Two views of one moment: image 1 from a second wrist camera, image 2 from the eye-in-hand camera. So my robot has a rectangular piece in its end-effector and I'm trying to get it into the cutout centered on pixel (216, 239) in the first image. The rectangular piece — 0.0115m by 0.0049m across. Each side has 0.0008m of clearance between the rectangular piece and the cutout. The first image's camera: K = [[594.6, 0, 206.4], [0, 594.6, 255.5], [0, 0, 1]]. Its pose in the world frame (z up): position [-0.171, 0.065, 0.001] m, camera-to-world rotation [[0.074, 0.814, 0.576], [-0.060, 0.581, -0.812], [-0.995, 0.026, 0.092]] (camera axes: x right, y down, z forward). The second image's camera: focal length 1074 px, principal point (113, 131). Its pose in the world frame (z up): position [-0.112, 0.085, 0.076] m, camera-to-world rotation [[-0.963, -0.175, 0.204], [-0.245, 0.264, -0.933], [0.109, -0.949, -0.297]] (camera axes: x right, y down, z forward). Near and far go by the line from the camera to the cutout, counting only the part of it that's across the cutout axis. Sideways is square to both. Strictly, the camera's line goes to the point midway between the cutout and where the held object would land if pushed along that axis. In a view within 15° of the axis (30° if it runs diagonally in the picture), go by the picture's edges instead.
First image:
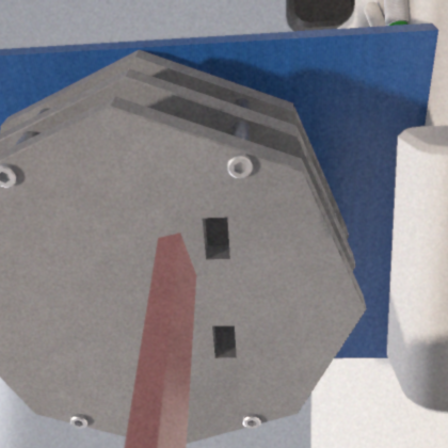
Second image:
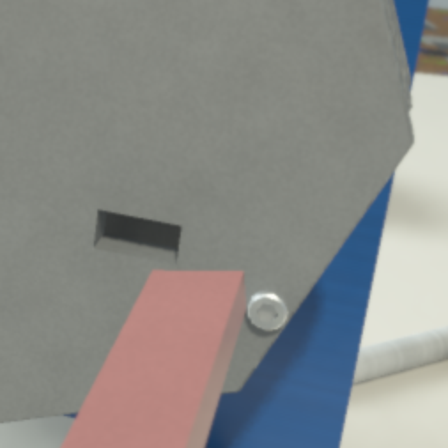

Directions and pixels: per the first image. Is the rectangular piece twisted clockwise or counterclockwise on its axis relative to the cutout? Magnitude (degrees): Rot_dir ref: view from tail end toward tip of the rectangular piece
Counterclockwise, 12°
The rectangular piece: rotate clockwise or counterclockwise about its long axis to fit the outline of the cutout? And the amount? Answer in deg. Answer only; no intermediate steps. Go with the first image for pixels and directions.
Clockwise, 12°
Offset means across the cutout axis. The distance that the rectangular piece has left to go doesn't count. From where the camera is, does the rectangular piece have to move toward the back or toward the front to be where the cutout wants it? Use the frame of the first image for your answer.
back
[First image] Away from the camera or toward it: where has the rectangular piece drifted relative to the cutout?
Toward it
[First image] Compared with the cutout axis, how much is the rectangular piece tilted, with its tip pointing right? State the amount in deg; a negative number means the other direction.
-2
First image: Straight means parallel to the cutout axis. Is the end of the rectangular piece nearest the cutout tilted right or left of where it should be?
left
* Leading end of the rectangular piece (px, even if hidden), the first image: (177, 255)
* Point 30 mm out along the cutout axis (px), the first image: (210, 315)
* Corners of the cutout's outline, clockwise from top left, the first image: (202, 218), (227, 217), (230, 259), (205, 259)
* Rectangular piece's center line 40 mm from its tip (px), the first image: (162, 402)
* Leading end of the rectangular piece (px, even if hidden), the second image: (199, 287)
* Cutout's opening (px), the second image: (137, 237)
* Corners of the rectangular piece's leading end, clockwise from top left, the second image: (156, 272), (241, 272), (243, 303), (159, 301)
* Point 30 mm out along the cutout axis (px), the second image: (83, 322)
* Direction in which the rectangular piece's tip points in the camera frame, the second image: [0.25, -0.30, 0.92]
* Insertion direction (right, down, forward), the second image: [0.25, -0.26, 0.93]
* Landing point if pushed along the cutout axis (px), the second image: (229, 216)
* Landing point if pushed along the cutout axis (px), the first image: (188, 194)
